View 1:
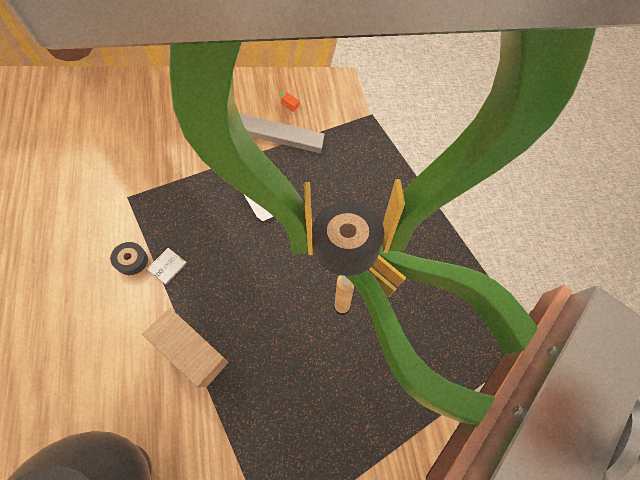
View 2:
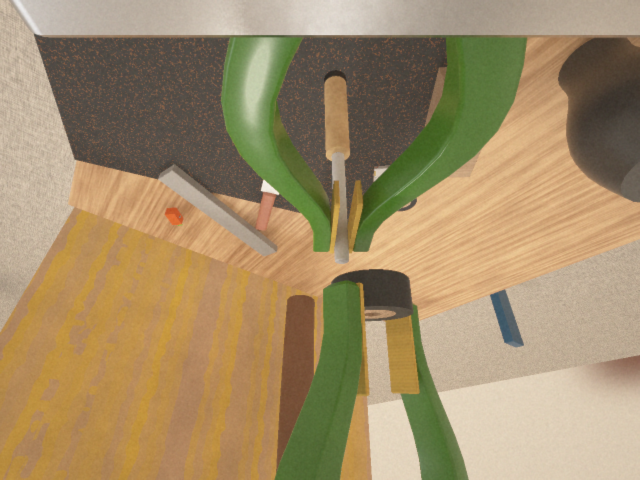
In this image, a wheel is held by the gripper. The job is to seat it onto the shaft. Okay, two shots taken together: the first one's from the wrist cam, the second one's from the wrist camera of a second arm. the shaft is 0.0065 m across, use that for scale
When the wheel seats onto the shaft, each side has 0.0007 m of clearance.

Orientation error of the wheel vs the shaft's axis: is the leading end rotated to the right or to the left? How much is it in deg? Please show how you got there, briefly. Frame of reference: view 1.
Leading end at (346,246)
10 mm back along its center line: (347,235)
If it were straight, that would be at (347,235)
The difference has a component of 0.0 px to the left
At about 2.13 px/mm, that's 0.0 / 2.13 = 0.0 mm
Its tail end leans asin(0.0 / 10) = 0° that way
Answer: 0°
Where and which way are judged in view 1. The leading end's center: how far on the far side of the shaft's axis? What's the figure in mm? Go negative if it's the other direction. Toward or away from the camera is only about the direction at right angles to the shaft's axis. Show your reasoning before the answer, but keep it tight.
View 1: leading end at (346,246), shaft at (352,237)
View 2: leading end at (369,280), shaft at (342,261)
Let g be the gap along the axis, d the offset away from view 1's camera, and s the offset to the right in view 1
s ≈ -2.7 mm
In view 1 it looks -4.7 mm out along the axis: 0.52 g + 0.85 d + 0.01 s = -4.7
In view 2 it looks 8.4 mm out along the axis: 0.94 g + 0.15 d - 0.3 s = 8.4
Solving: g = 9.9 mm, d = -11.6 mm
Answer: -11.6
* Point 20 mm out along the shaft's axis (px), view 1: (355,216)
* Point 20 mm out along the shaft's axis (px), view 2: (343,305)
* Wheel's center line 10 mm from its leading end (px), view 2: (371,303)
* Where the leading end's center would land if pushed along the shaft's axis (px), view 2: (368,258)
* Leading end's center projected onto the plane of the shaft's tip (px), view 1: (344,255)
